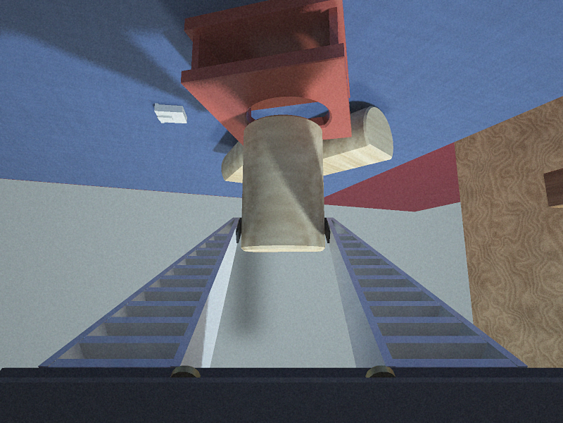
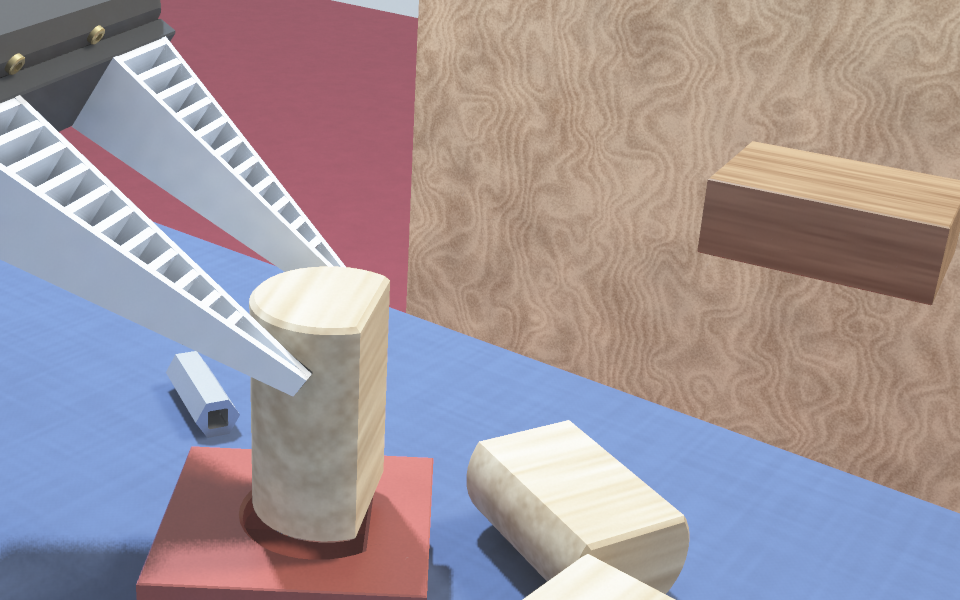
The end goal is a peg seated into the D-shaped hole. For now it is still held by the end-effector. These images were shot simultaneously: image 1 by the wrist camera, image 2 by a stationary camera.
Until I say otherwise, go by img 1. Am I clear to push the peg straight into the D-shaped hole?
No. Turn the peg 9° anticlockwise, as seen from its back end. Shift the peg 2.5 mm to the right and 2.7 mm toward the viewer. Then slide it straight in.
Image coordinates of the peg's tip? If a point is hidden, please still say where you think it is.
(283, 132)
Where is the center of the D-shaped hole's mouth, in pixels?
(288, 120)
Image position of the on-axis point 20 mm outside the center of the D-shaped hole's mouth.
(288, 159)
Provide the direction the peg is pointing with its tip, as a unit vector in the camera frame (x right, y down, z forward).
[0.00, -0.98, 0.18]
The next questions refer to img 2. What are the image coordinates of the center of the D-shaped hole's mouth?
(321, 510)
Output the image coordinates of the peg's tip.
(328, 501)
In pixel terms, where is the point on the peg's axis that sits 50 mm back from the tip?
(330, 324)
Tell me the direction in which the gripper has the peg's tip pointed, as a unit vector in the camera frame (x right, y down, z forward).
[-0.06, 0.91, 0.41]
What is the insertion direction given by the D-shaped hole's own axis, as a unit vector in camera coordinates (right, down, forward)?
[-0.06, 0.91, 0.41]
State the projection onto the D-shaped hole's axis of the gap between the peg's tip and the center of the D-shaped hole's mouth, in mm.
5.0 mm
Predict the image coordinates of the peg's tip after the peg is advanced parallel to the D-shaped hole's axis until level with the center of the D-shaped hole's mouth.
(328, 517)
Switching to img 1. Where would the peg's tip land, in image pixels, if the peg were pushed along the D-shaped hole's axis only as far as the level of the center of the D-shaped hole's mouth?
(283, 122)
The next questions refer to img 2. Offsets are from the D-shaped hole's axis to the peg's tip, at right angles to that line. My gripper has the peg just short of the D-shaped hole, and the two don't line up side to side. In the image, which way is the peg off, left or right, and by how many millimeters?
Right, 1.7 mm
